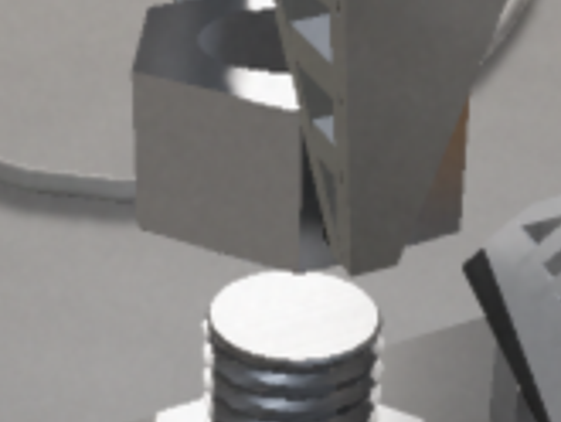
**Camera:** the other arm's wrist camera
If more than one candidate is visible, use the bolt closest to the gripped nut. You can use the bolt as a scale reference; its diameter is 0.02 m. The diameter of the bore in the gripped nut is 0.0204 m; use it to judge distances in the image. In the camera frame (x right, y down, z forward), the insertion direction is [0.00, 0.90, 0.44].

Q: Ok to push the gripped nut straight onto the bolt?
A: Yes. It's lined up and straight, so guide it straight on.
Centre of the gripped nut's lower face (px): (297, 191)
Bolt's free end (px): (294, 312)
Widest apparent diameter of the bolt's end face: 165 px
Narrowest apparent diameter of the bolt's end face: 86 px
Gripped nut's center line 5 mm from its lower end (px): (298, 147)
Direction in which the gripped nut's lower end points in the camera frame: [0.00, 0.90, 0.43]
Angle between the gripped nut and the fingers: 5°
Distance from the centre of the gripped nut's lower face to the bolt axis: 0 mm
